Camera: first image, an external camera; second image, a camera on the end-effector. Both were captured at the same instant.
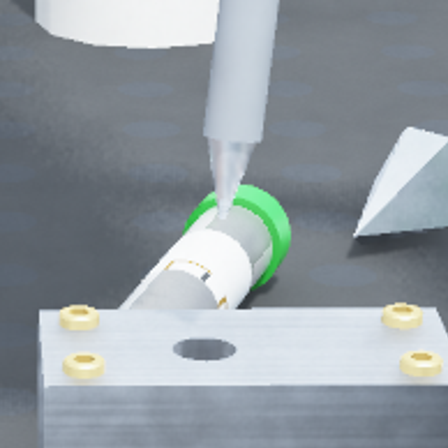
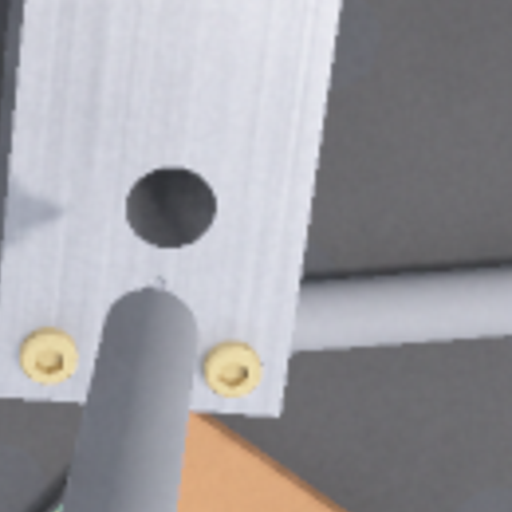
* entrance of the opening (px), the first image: (204, 349)
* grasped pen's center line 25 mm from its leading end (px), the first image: (245, 32)
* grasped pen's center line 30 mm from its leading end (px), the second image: (131, 439)
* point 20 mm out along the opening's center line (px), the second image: (188, 314)
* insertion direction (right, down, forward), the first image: [0.02, 0.91, 0.42]
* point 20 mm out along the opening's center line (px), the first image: (209, 209)
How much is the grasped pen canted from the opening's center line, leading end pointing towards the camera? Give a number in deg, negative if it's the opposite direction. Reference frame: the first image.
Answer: 9
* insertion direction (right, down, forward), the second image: [0.00, -0.33, 0.94]
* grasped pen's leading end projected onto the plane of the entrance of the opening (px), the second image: (146, 187)
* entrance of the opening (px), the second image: (171, 207)
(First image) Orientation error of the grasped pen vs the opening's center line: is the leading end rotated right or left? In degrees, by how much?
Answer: left, 5 degrees
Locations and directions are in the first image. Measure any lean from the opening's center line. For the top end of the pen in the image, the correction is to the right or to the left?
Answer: left
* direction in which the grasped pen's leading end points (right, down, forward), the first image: [-0.09, 0.96, 0.28]
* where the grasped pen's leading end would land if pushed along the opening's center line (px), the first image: (217, 342)
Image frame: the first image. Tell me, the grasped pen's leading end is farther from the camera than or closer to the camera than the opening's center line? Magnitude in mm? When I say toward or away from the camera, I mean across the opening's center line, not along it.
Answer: farther, 2.8 mm
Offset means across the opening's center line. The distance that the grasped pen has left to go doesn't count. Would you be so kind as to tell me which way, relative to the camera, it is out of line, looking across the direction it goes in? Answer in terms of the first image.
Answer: Away from the camera
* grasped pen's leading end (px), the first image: (222, 218)
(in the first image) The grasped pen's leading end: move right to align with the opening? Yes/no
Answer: no
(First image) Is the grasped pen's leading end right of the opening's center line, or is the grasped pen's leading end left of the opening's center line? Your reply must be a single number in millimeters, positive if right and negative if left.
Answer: 1.7
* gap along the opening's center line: 17.8 mm
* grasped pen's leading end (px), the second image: (160, 280)
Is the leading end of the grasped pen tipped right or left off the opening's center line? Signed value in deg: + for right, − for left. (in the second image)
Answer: 7
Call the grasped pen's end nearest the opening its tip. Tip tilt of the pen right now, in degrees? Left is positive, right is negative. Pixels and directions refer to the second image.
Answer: -7°
